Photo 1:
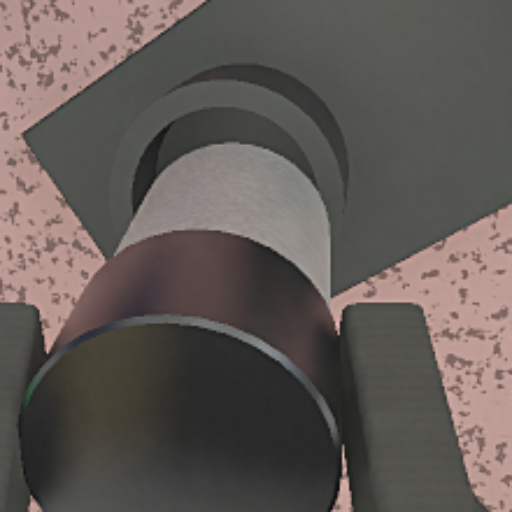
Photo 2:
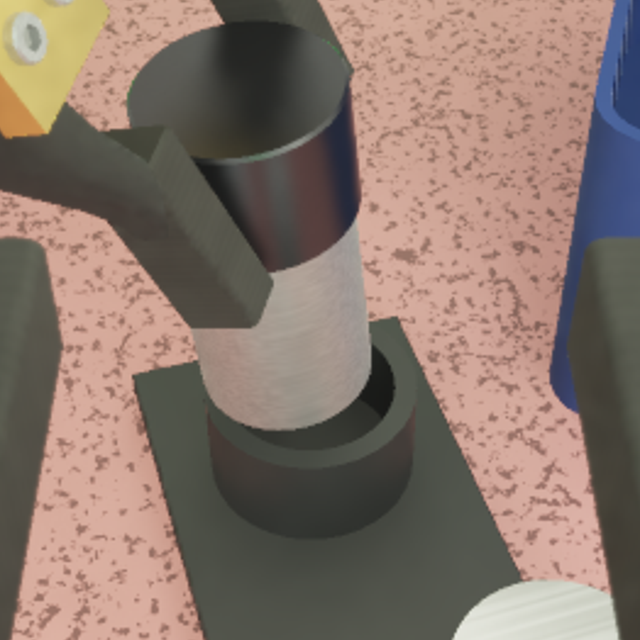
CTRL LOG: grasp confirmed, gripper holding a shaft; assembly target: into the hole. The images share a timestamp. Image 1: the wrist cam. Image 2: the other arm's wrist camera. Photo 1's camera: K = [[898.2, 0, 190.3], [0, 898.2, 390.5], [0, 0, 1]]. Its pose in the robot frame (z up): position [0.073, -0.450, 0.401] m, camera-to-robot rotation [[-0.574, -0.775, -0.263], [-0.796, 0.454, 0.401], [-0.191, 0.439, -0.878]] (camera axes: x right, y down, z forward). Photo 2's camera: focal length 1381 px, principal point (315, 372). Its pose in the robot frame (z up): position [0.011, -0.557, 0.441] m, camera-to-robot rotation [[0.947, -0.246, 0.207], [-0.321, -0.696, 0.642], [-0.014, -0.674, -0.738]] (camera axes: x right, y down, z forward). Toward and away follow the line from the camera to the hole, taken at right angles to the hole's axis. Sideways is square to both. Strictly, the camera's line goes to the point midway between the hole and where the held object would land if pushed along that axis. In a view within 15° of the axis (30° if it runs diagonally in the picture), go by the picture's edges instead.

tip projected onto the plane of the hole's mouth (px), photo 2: (288, 392)
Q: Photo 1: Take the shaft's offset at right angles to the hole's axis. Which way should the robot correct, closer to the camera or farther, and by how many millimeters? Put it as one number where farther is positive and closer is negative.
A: -1.5 mm
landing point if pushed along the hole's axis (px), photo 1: (240, 225)
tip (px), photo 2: (287, 363)
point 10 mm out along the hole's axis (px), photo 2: (309, 343)
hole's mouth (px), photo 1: (223, 204)
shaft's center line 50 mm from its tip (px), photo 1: (184, 432)
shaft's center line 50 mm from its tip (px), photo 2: (243, 119)
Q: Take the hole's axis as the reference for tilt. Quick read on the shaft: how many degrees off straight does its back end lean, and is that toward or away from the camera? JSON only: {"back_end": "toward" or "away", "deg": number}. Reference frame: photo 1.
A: {"back_end": "away", "deg": 2}
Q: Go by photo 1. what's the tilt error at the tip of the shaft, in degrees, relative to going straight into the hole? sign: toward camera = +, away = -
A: +2°
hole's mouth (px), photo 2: (310, 385)
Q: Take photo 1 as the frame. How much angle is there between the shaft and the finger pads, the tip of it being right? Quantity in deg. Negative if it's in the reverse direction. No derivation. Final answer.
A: 8
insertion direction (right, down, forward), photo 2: [0.01, 0.67, 0.74]
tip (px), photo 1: (232, 239)
